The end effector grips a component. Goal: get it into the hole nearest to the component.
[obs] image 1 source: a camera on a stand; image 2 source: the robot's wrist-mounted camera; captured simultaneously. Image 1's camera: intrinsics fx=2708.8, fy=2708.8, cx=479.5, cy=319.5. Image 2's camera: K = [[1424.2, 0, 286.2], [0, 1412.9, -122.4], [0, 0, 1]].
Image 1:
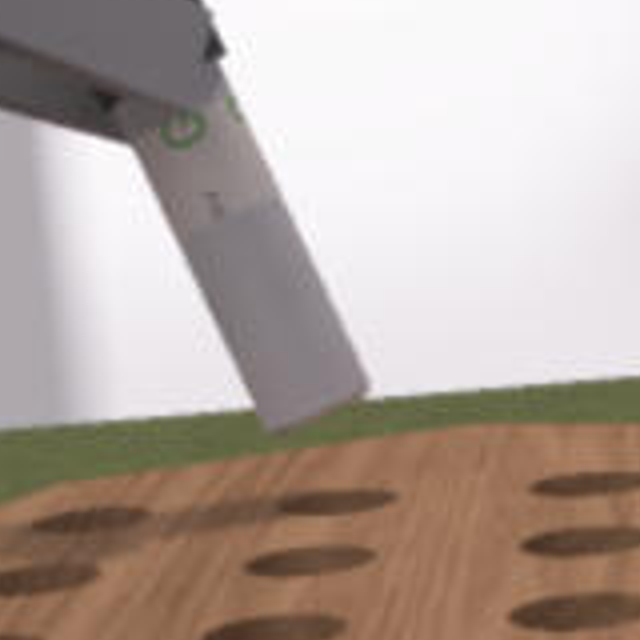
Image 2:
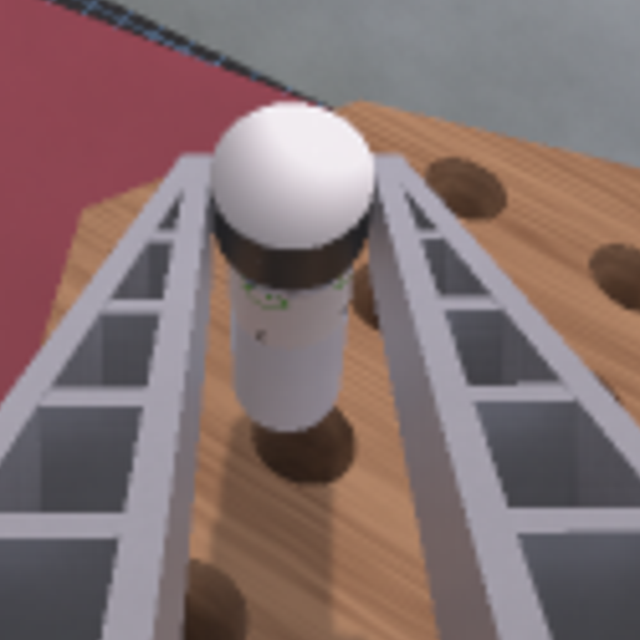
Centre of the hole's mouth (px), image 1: (338, 502)
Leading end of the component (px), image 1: (321, 414)
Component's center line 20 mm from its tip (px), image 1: (260, 284)
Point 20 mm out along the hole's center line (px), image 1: (325, 360)
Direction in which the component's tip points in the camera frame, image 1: [0.42, 0.90, 0.06]
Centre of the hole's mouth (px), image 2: (303, 437)
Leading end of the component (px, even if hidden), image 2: (286, 379)
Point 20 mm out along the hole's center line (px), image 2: (335, 353)
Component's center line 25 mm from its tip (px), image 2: (288, 308)
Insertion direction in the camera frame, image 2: [-0.23, 0.83, 0.52]
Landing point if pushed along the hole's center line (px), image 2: (269, 427)
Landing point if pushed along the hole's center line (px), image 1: (329, 495)
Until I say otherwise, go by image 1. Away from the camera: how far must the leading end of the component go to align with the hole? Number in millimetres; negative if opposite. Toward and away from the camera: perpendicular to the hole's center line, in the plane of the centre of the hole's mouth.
-5
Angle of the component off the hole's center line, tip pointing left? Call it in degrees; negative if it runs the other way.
-20
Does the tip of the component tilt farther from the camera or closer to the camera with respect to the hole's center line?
Closer
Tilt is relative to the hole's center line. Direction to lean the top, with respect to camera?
Toward the camera.
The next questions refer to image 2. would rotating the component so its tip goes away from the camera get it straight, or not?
no
